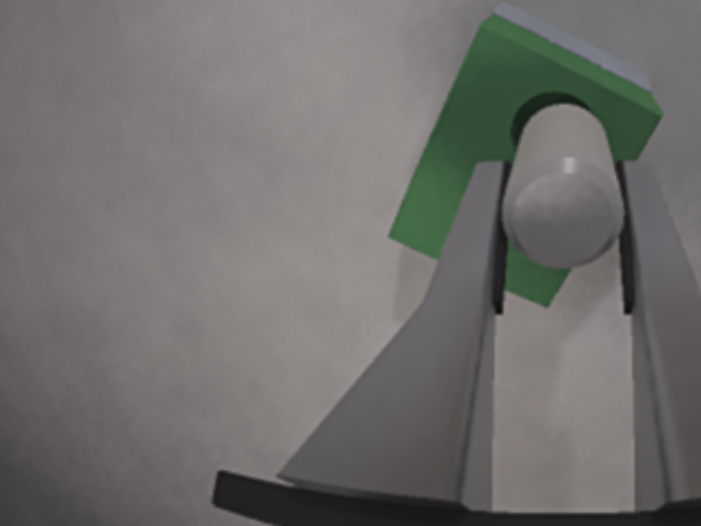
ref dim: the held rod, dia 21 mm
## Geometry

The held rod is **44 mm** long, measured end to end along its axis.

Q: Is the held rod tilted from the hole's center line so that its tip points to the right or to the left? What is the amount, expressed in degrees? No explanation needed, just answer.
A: 0°
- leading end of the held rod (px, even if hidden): [563, 144]
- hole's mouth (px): [554, 134]
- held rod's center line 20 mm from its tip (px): [563, 172]
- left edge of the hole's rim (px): [510, 133]
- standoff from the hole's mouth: 8.0 mm
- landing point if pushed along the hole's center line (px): [563, 134]
